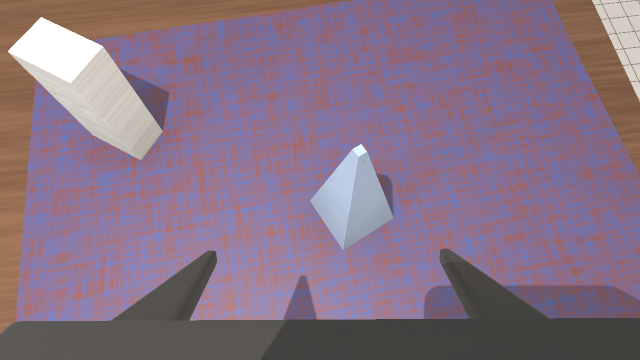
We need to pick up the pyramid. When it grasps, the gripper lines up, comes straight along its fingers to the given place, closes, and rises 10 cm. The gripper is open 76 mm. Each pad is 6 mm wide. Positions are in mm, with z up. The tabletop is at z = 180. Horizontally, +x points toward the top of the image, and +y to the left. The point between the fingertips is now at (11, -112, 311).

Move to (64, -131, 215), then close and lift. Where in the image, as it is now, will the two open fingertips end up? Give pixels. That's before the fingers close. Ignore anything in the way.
(293, 204) and (423, 202)

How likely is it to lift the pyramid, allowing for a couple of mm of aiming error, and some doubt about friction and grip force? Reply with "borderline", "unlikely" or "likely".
unlikely
